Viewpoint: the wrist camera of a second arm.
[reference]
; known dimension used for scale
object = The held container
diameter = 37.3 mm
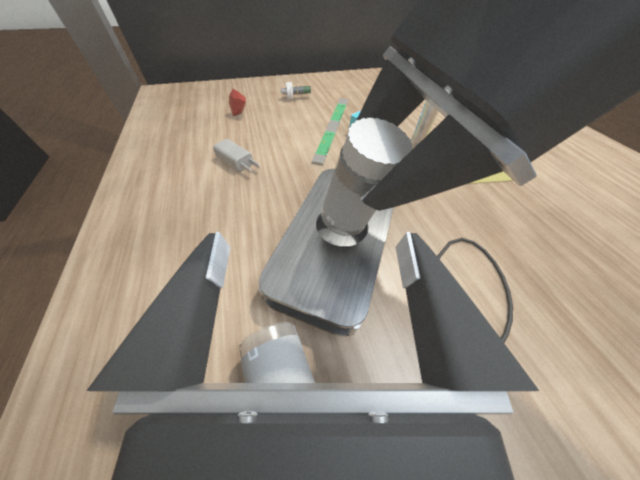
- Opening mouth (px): [342, 224]
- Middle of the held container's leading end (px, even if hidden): [343, 217]
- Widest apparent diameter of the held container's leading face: 41 px
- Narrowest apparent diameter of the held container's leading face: 33 px
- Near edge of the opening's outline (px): [338, 245]
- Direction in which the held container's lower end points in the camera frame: [-0.15, 0.47, 0.87]
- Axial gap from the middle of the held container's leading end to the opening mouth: 15.0 mm
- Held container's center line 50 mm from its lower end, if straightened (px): [353, 163]
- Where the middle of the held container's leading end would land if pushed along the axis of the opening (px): [341, 228]
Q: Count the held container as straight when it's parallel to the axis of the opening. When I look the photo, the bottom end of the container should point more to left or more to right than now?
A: right
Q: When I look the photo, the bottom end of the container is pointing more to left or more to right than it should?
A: left
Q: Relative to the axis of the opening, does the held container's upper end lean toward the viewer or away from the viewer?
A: Toward
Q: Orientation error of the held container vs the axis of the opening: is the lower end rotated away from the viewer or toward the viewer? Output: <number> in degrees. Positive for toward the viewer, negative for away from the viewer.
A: -6.4
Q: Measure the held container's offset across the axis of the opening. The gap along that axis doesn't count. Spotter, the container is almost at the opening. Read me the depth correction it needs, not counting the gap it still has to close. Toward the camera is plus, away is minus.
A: -4.9 mm
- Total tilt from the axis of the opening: 11.0°
